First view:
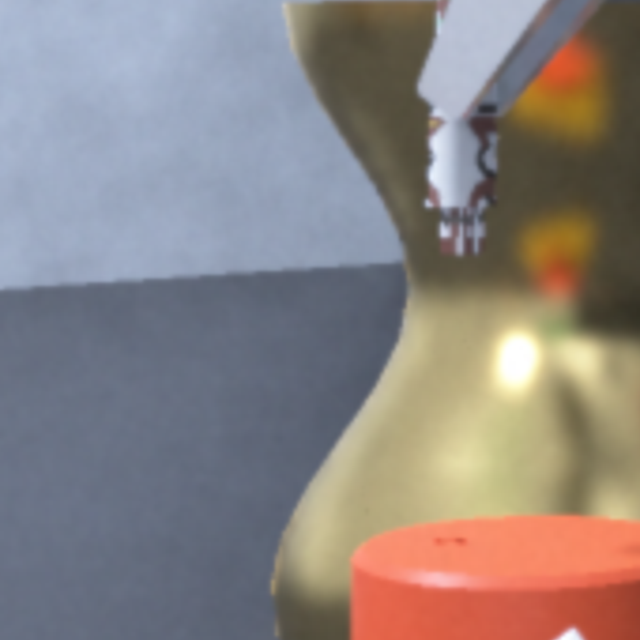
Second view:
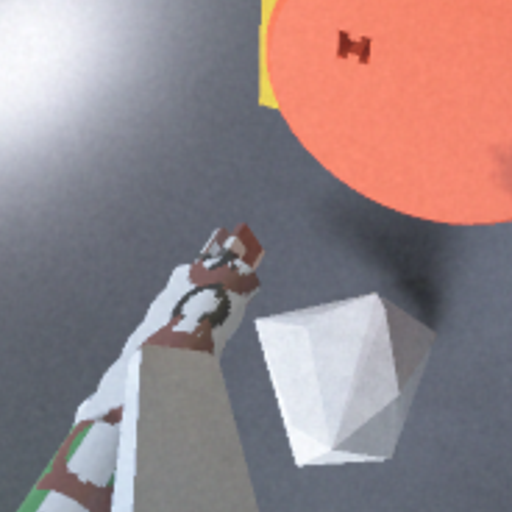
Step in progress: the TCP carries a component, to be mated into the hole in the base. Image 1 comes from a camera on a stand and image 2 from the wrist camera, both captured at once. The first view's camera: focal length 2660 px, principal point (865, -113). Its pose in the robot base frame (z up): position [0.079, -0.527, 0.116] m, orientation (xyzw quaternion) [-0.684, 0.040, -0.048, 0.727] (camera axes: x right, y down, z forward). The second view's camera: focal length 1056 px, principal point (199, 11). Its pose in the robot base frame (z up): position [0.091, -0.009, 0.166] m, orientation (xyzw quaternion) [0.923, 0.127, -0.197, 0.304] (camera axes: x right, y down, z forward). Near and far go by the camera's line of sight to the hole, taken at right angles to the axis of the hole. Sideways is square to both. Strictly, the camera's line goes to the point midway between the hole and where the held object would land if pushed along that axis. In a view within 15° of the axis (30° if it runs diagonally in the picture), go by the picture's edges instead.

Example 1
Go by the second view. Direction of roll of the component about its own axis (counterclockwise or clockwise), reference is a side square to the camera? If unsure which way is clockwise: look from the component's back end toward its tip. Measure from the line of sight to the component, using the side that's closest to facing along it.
clockwise

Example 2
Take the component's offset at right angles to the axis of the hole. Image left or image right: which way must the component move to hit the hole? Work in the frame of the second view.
Image left

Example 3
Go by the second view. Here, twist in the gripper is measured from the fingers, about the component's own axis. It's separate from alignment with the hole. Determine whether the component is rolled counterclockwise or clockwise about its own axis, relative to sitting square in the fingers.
clockwise

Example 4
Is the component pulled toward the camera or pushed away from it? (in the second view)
pulled

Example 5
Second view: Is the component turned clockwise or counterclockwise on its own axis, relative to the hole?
counterclockwise

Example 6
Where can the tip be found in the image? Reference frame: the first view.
(461, 253)

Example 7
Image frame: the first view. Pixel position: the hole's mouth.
(451, 541)

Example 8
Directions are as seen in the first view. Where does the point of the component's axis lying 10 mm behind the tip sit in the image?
(462, 188)

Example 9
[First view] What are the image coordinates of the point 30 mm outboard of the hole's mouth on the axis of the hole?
(454, 343)

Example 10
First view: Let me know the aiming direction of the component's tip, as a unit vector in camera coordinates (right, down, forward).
[0.00, 1.00, -0.07]

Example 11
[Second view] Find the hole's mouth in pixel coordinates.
(353, 47)

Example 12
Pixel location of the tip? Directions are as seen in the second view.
(241, 239)

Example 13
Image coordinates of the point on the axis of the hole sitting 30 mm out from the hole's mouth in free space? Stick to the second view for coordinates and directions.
(277, 170)

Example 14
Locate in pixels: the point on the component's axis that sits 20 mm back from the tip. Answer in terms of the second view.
(164, 364)

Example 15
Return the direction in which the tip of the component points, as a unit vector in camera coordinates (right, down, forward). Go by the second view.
[0.44, -0.50, 0.74]

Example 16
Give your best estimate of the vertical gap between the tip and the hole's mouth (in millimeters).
43.8

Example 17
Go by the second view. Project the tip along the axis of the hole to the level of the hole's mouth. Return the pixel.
(360, 45)

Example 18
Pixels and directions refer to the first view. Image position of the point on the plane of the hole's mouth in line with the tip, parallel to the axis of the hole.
(456, 539)
